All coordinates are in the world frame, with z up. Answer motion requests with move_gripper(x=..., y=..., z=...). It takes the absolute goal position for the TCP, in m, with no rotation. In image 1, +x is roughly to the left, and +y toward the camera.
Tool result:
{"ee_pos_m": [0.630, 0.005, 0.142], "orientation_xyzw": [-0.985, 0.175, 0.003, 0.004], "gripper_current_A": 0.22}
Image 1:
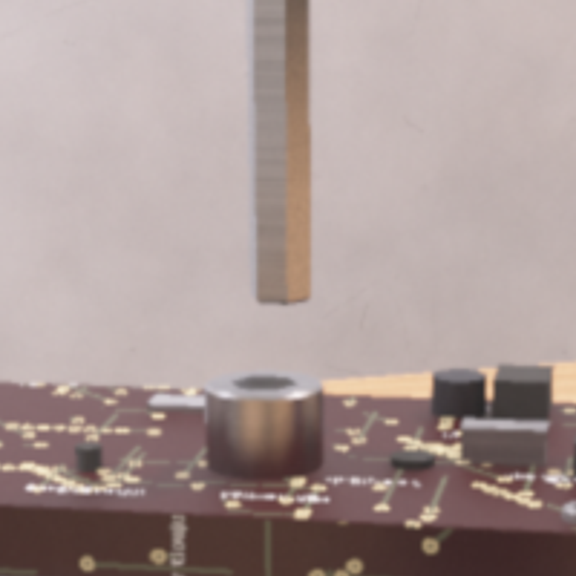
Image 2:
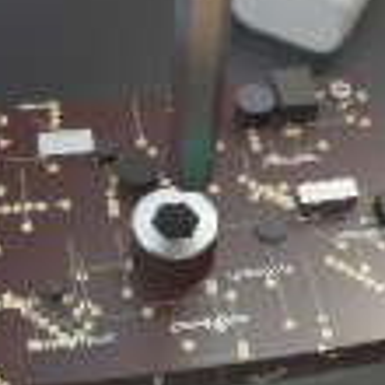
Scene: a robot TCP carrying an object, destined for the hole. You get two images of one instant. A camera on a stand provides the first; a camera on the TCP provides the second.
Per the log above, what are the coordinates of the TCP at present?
[0.630, 0.005, 0.142]
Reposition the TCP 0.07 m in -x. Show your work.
Now at [0.630, 0.005, 0.142]
Move by [-0.070, 0.000, 0.000]
x: 0.630 - 0.070 = 0.560
y: 0.005 + 0.000 = 0.005
z: 0.142 + 0.000 = 0.142
=> move_gripper(x=0.560, y=0.005, z=0.142)
